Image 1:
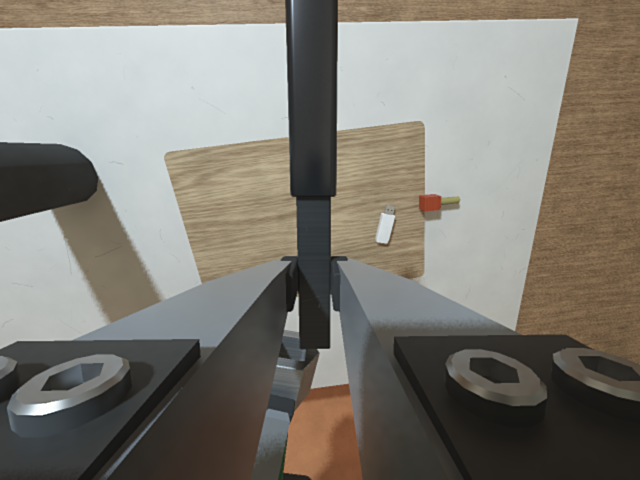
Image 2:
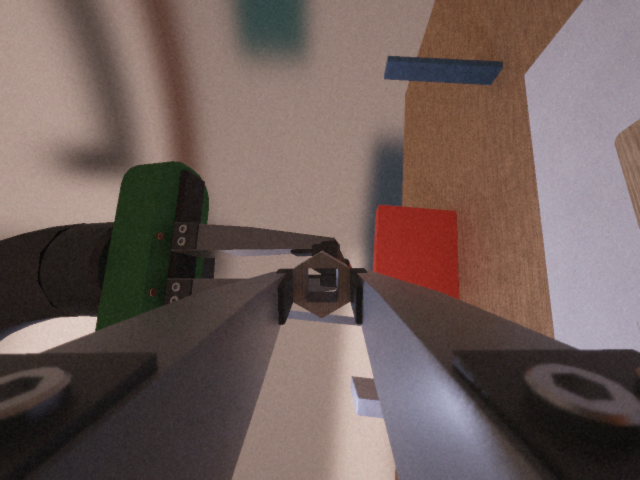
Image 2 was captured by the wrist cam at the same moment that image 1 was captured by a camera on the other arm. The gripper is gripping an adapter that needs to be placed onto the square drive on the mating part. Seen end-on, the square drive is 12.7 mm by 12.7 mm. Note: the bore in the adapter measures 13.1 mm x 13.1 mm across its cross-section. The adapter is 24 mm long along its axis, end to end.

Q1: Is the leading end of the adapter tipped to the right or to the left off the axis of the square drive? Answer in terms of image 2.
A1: Left
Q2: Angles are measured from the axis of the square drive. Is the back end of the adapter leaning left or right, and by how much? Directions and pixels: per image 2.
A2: Right, 8°
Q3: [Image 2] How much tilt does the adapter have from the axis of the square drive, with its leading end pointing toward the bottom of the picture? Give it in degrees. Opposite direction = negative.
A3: -12
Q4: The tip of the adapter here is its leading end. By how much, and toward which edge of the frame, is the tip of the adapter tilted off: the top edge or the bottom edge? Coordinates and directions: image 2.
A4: 12° toward the top edge
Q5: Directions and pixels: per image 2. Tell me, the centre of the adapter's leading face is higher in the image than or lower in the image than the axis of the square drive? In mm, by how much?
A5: 10.4 mm lower
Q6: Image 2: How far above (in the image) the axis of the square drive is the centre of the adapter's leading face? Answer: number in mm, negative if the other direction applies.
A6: -10.4
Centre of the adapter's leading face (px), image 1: (290,347)
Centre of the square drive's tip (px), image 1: (315,340)
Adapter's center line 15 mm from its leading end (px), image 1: (285,374)
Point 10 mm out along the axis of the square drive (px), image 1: (315,361)
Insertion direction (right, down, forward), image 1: [0.00, -0.98, -0.21]
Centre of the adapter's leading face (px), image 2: (322,277)
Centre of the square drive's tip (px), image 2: (324,256)
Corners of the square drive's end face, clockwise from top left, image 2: (312,244), (337,243), (337,269), (311,269)
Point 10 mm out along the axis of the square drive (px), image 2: (321,253)
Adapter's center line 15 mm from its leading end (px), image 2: (321,282)
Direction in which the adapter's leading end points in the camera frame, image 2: [0.00, 0.00, 1.00]
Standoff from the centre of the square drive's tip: 3.0 mm
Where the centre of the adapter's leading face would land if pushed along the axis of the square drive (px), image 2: (323,278)
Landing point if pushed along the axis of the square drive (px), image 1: (290,341)
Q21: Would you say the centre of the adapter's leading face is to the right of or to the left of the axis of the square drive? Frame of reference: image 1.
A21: Left
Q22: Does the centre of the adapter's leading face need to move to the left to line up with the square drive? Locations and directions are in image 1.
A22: No
